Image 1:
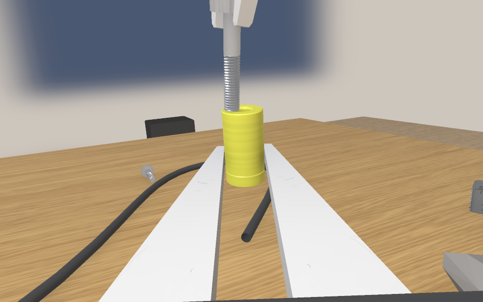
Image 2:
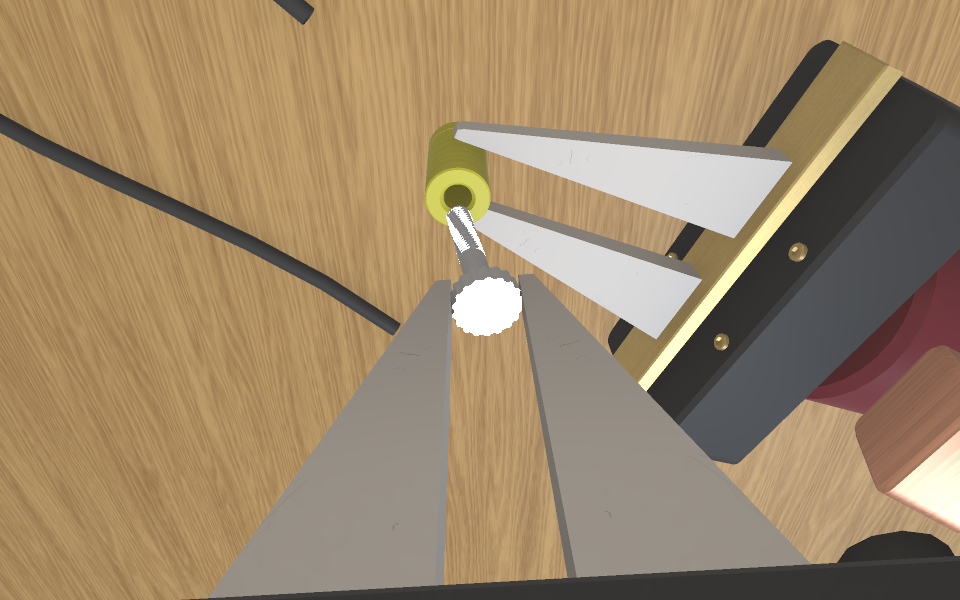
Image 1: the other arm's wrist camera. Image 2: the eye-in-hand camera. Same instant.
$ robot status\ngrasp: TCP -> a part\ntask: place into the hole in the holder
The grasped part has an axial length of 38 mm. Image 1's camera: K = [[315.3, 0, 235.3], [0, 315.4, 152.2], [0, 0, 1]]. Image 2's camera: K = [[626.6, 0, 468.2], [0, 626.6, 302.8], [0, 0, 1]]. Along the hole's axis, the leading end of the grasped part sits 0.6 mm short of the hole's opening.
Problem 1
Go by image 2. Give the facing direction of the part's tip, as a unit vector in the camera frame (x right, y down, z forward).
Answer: [-0.17, -0.59, 0.79]
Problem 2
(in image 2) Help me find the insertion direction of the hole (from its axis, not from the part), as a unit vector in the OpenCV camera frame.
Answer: [-0.02, -0.60, 0.80]
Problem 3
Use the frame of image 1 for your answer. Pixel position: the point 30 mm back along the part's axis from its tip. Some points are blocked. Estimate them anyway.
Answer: [231, 24]
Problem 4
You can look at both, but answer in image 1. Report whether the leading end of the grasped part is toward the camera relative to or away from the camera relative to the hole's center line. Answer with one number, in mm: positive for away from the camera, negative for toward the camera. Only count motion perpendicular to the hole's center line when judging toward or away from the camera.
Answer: -1.7
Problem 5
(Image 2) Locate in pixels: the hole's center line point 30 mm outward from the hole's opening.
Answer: [458, 268]
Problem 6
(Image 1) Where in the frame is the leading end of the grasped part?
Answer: [231, 109]
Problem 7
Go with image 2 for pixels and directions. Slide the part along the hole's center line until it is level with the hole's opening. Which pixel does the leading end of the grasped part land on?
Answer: [458, 214]
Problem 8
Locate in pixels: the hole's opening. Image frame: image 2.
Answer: [457, 199]
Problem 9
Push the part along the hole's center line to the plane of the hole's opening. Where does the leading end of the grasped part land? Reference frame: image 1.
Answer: [231, 110]
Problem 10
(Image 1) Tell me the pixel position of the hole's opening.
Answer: [242, 109]
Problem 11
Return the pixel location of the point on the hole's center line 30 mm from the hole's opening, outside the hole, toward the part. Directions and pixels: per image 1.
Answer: [237, 24]
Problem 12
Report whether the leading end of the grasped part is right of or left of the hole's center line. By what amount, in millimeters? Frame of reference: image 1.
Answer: left, 3.9 mm
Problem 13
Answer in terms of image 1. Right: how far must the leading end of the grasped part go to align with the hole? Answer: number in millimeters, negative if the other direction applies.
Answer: 3.9
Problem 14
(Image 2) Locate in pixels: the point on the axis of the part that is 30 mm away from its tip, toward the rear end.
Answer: [480, 284]
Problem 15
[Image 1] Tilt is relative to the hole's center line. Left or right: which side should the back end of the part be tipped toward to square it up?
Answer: Left
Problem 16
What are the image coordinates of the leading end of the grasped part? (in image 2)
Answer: [458, 215]
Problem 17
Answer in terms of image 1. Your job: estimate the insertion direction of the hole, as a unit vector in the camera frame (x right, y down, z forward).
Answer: [0.06, 0.93, 0.36]
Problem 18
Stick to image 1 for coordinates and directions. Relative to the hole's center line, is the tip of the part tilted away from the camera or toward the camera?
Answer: away
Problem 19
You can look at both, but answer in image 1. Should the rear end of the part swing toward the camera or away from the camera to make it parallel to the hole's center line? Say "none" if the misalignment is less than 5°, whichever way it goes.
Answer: away
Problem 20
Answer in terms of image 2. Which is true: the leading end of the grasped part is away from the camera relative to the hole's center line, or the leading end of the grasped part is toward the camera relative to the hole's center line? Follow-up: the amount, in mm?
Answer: away, 4.3 mm
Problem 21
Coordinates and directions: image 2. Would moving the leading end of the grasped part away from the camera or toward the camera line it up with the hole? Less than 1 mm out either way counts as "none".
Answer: toward
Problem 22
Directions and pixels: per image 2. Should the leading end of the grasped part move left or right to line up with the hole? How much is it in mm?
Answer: left, 0.1 mm
